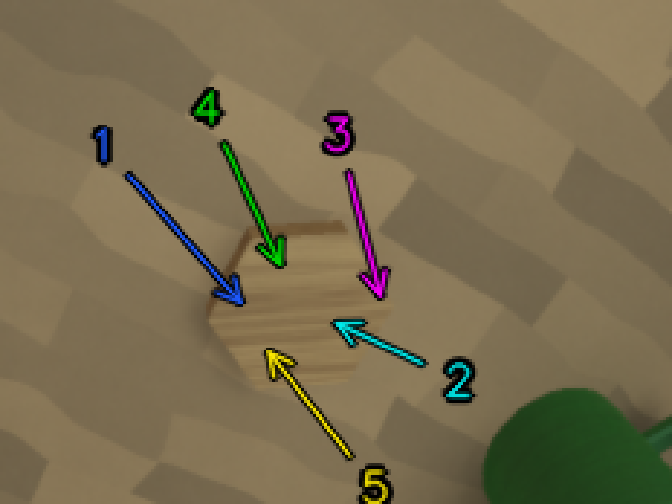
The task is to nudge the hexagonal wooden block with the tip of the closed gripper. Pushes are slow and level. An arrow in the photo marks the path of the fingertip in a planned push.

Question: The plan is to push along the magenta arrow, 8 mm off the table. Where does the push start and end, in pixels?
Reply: From (348, 172) to (380, 295)

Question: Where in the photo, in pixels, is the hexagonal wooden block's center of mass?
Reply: (299, 306)

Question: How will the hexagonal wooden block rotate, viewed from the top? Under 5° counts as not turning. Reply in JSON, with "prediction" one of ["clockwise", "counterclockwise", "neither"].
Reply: {"prediction": "clockwise"}
